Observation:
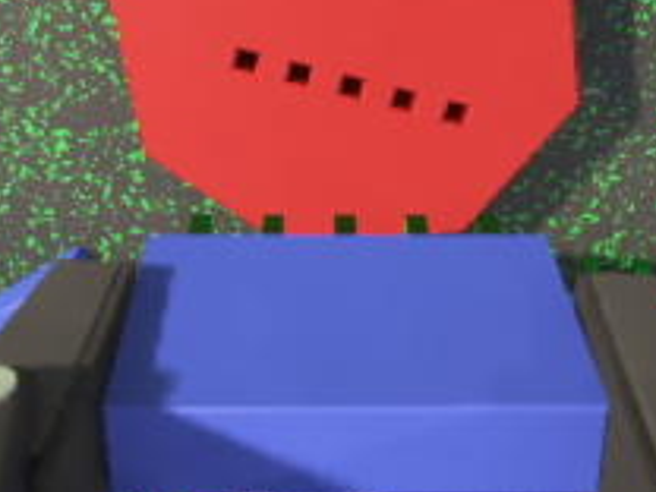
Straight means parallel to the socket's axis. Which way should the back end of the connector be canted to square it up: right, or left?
It should be canted left.

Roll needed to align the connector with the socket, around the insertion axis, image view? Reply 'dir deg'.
cw 14
